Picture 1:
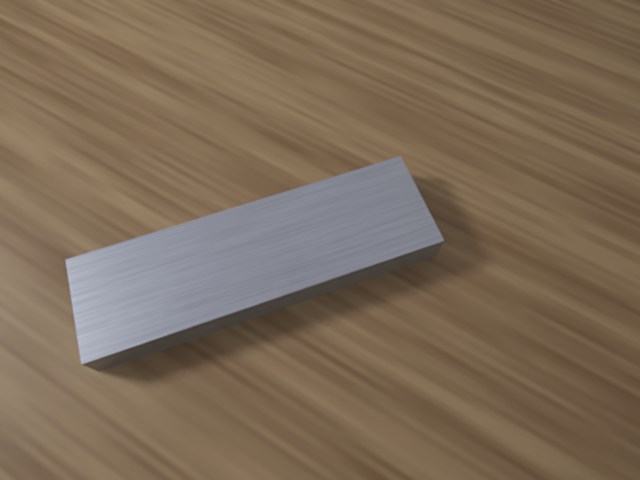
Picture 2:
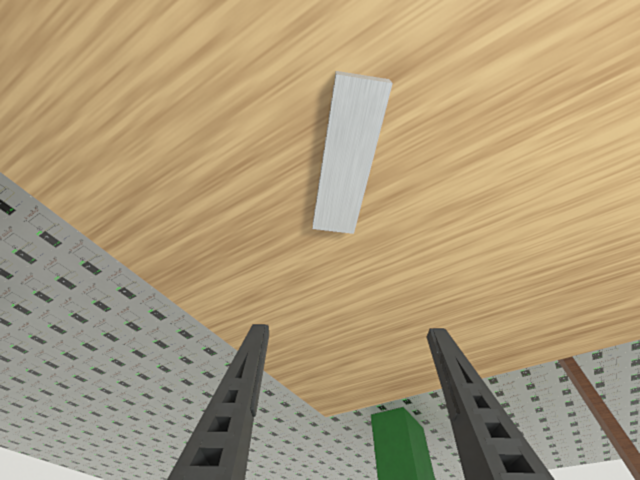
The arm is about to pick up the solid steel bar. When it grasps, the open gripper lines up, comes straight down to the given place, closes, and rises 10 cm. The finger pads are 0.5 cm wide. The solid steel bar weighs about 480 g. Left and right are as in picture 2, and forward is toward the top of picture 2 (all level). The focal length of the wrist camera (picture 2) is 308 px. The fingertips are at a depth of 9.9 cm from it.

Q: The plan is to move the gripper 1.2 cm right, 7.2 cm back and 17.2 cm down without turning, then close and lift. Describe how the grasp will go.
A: A finger hits the solid steel bar on the way in.

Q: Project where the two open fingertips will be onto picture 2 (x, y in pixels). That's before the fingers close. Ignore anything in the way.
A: (317, 217) and (374, 219)

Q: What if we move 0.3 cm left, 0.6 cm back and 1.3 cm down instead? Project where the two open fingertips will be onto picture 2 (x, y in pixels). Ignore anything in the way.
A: (266, 307) and (405, 310)

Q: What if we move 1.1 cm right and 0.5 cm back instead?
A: (304, 338) and (458, 341)

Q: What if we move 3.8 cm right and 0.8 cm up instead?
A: (393, 352) and (562, 356)

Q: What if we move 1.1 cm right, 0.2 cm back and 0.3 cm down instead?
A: (305, 325) and (458, 328)
